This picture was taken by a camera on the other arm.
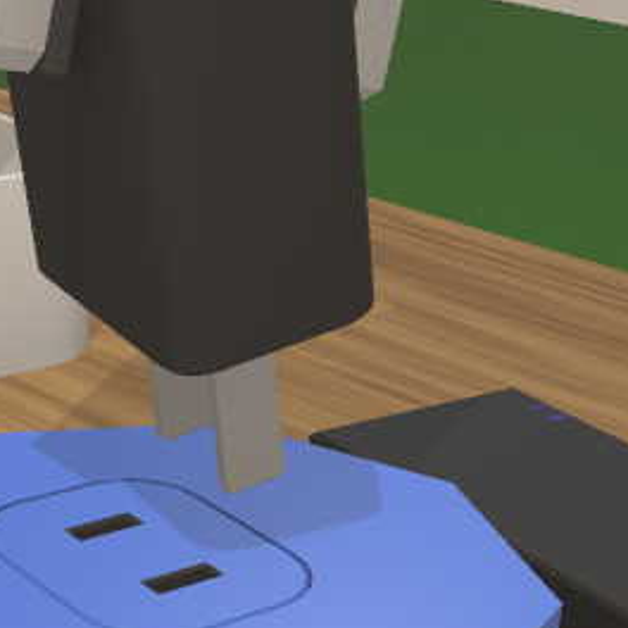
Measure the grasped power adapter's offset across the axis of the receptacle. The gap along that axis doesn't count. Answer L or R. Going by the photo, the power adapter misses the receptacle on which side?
R
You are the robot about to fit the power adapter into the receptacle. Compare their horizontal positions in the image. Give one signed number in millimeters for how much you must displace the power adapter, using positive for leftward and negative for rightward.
+6.9 mm
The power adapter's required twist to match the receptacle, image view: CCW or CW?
CCW
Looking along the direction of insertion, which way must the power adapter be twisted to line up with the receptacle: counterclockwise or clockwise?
counterclockwise
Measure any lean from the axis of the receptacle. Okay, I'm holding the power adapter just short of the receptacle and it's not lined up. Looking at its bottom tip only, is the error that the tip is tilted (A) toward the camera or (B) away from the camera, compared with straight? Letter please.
B
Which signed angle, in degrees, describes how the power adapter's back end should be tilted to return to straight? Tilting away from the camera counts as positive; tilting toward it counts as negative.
+7.4°
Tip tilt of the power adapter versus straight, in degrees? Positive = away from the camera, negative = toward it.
+7.4°
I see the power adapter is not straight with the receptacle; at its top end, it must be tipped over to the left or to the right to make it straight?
It must be tipped to the right.
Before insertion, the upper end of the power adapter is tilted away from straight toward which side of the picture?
Left
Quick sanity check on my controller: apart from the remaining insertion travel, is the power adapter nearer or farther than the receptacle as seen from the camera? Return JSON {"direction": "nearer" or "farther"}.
{"direction": "farther"}
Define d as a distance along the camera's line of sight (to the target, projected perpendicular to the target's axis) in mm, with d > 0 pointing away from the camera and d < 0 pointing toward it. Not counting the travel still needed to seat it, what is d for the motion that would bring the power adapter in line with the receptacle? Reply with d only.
-5.6
